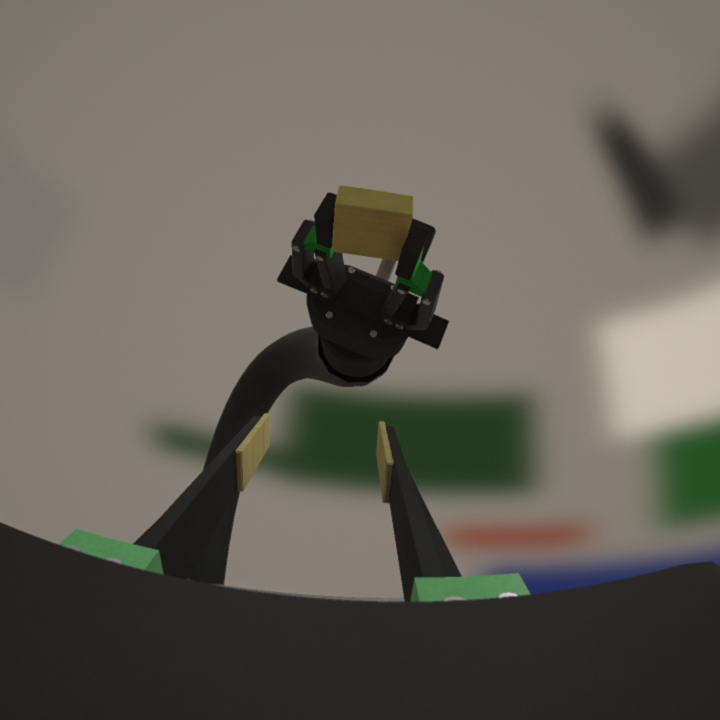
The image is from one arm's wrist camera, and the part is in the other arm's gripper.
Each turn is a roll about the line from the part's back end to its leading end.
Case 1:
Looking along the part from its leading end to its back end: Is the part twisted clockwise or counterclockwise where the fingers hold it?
Counterclockwise
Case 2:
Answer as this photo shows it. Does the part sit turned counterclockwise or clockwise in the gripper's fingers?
Counterclockwise
